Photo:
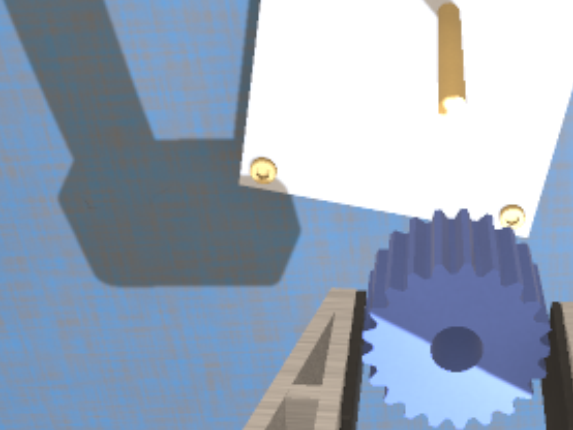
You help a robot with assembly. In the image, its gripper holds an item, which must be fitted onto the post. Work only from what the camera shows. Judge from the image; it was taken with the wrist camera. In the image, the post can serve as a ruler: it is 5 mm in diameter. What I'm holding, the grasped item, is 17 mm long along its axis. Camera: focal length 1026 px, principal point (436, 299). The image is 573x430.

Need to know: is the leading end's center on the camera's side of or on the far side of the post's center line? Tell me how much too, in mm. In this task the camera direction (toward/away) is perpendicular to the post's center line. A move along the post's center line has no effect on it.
far side, 6.5 mm
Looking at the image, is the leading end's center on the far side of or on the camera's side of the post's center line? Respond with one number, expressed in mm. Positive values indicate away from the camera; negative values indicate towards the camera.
6.5
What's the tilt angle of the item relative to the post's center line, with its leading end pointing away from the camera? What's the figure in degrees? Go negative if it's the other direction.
6
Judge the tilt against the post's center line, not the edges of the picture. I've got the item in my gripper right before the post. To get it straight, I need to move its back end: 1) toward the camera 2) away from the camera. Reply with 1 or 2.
2
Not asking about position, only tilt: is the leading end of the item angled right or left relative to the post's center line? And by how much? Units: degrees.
0°
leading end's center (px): (454, 287)
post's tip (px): (452, 108)
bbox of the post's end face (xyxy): [438, 95, 466, 122]
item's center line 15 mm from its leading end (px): (456, 340)
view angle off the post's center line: 23°
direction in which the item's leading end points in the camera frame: [0.00, -0.46, 0.89]
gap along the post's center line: 48.1 mm
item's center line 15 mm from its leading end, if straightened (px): (456, 350)
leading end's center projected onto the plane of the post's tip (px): (449, 142)
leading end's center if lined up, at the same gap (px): (457, 247)
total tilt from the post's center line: 6°
